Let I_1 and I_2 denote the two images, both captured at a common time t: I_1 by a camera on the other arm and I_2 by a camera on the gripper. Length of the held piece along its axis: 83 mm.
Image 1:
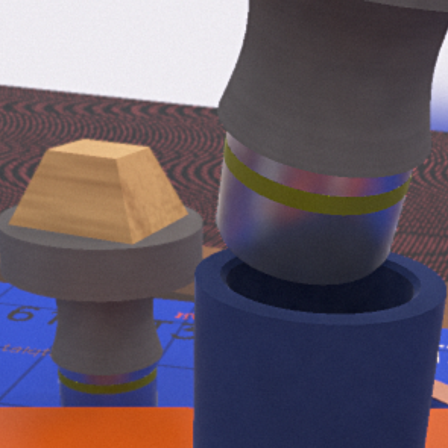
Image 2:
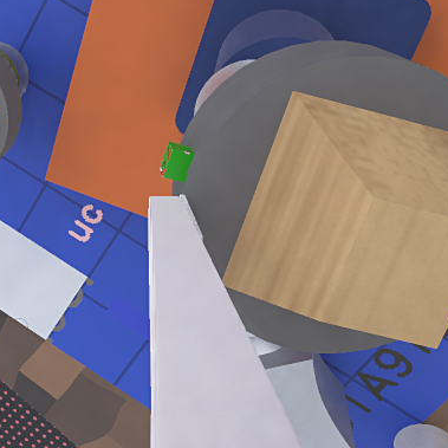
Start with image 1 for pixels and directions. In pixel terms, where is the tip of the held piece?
[302, 235]

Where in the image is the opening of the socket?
[320, 276]

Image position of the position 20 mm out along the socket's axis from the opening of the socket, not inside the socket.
[329, 154]

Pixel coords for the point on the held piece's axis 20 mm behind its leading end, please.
[324, 128]

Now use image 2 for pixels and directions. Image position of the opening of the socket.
[283, 110]

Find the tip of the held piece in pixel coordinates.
[247, 112]

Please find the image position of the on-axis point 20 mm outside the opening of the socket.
[286, 134]

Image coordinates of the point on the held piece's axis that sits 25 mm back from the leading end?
[277, 143]

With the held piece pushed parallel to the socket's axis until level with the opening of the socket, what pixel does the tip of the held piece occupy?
[248, 107]

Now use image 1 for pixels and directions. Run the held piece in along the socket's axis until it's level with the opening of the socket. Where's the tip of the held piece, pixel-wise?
[301, 259]

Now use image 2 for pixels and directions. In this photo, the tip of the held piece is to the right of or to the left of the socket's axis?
left

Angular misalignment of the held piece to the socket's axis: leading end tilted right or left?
left

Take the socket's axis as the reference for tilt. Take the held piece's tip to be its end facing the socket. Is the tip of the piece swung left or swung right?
It's swung left.

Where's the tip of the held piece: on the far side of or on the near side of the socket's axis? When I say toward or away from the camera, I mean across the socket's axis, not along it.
near side

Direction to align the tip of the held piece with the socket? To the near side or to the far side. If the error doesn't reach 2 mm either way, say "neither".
neither

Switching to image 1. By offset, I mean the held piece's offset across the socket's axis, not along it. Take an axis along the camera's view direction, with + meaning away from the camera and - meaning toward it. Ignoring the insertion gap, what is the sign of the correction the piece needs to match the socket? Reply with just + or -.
-

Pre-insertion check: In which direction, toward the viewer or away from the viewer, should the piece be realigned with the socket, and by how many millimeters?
Toward the viewer, 8.7 mm
